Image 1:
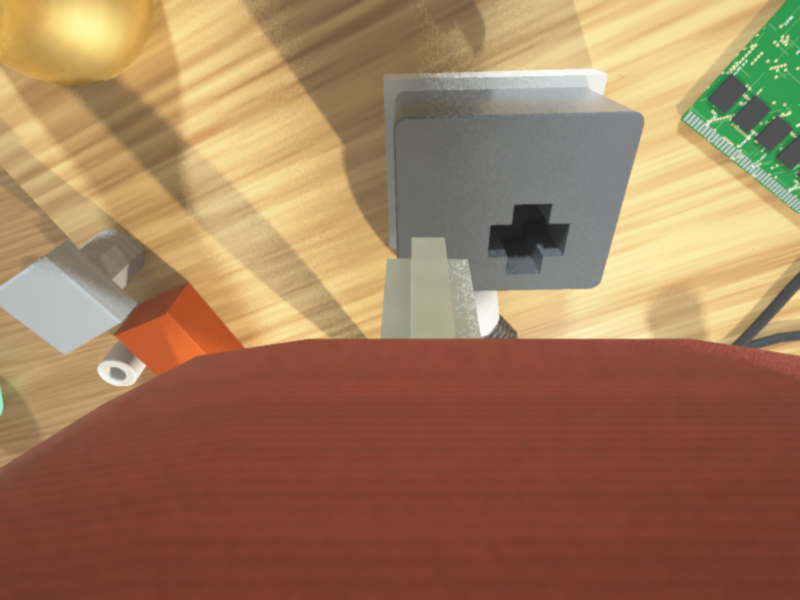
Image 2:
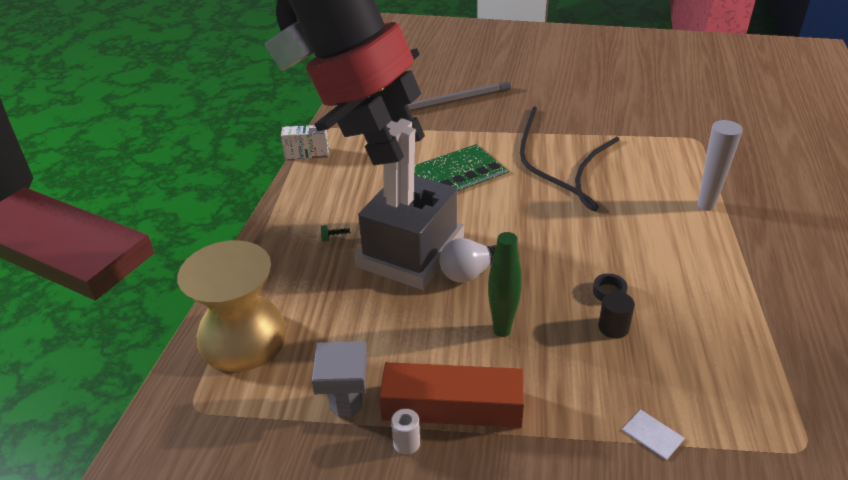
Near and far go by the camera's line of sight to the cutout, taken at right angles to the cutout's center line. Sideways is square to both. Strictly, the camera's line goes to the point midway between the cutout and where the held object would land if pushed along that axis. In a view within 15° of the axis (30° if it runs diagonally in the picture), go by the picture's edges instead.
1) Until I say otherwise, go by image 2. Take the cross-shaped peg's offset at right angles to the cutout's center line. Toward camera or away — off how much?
27.8 mm toward the camera.
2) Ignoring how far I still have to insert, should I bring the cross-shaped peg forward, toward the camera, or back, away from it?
I should bring it back.
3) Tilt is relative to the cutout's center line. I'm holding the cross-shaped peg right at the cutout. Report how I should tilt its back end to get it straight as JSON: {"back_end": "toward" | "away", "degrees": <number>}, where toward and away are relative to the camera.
{"back_end": "away", "degrees": 3}
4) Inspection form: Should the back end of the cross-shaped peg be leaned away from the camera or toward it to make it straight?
The back end should be leaned 3° away from the camera.
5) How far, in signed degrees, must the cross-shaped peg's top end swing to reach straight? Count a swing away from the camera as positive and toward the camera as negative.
+3°
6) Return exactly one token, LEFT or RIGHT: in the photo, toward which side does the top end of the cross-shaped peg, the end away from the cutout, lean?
RIGHT
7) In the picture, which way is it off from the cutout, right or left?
left
